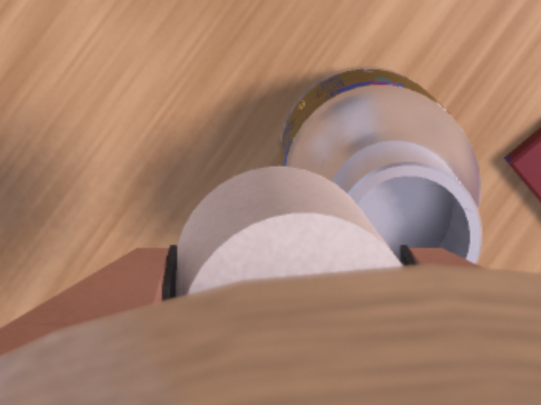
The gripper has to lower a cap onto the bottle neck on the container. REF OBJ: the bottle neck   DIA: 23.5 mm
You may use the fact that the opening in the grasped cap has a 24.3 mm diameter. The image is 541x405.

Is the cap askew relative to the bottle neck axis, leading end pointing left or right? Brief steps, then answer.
Leading end at [276, 269]
10 mm back along its center line: [286, 296]
If it were straight, that would be at [279, 298]
The difference has a component of 7.0 px right
At about 7.94 px/mm, that's 7.0 / 7.94 = 0.9 mm
Its back end leans asin(0.9 / 10) = 5° that way, so its leading end points left
Answer: left
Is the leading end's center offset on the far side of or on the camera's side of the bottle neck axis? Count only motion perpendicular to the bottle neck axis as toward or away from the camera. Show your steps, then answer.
Leading end at [276, 269], bottle neck at [409, 236]
Gap along the axis ≈ 22.2 mm
Pushed straight on, it lands at [270, 218]
Its miss has a component of 59.5 px towards the camera
Scale that way ≈ 6.35 px/mm
Offset = 59.5 / 6.35 = 9.4 mm
Answer: camera's side
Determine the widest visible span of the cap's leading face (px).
209 px
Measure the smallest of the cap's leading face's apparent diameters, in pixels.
201 px
